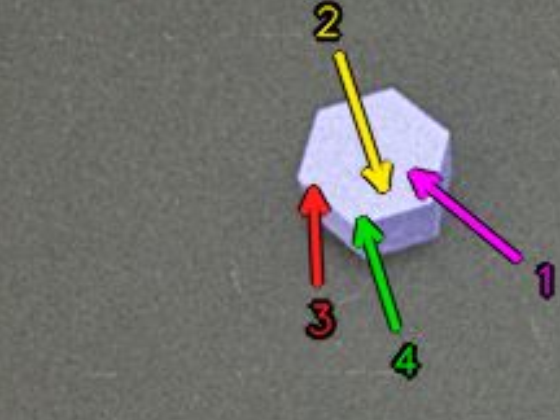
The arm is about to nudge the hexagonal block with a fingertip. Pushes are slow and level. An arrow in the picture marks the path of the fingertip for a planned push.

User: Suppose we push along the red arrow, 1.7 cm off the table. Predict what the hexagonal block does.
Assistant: It slides, and turns clockwise by about 15° (seen from above).

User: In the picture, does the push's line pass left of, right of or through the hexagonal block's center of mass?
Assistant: Left of it

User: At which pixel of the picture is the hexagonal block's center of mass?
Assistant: (378, 175)

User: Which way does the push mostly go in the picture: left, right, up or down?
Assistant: up

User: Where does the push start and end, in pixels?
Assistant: From (317, 283) to (313, 190)
